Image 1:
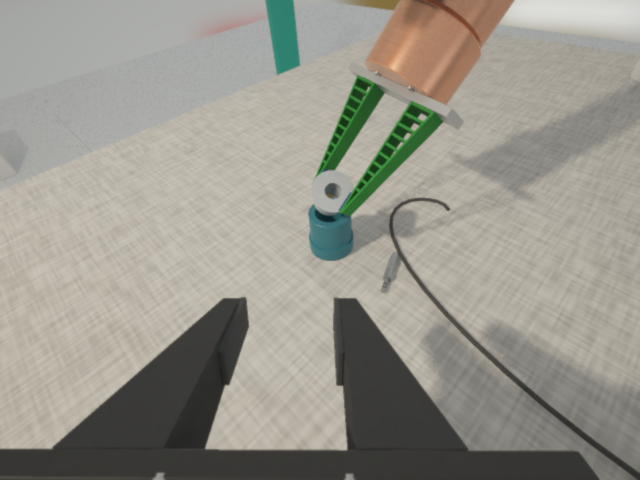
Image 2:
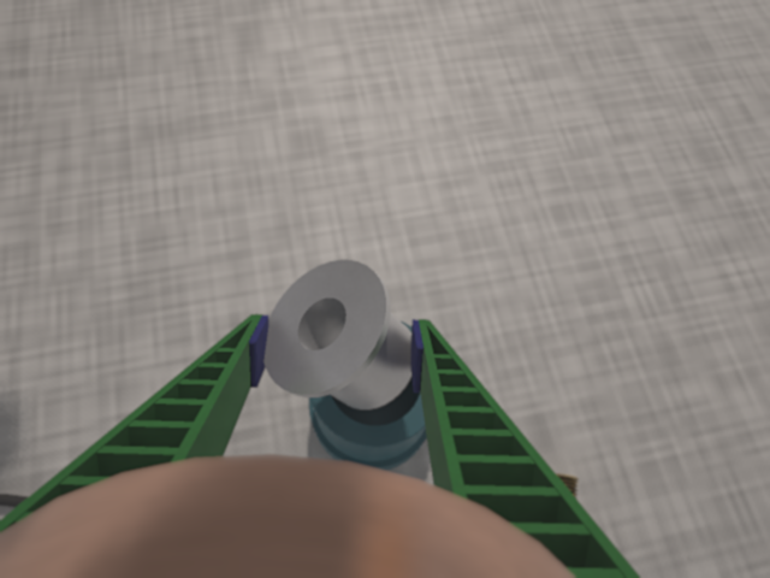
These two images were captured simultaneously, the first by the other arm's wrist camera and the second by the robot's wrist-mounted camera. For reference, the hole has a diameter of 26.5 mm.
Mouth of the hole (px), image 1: [329, 212]
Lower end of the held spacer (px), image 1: [328, 201]
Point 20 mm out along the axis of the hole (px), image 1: [328, 194]
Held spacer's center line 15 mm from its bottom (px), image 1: [331, 194]
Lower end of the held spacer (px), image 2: [373, 362]
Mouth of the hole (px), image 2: [375, 378]
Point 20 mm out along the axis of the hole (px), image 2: [377, 357]
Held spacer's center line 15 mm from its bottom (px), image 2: [342, 338]
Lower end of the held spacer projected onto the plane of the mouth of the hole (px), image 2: [371, 375]
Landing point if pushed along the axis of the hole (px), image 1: [329, 212]
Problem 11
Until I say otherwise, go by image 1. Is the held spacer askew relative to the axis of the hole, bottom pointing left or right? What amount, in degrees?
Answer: Left, 9°
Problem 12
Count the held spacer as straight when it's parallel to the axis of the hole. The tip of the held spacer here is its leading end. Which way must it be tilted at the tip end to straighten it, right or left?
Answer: right
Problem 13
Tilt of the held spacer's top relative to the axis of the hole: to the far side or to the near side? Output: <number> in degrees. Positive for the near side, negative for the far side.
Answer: 32
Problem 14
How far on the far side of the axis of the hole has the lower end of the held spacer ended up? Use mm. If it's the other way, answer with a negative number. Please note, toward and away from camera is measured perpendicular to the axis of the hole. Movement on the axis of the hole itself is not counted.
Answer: -1.3
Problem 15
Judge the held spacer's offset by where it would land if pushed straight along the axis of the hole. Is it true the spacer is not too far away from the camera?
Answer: Yes
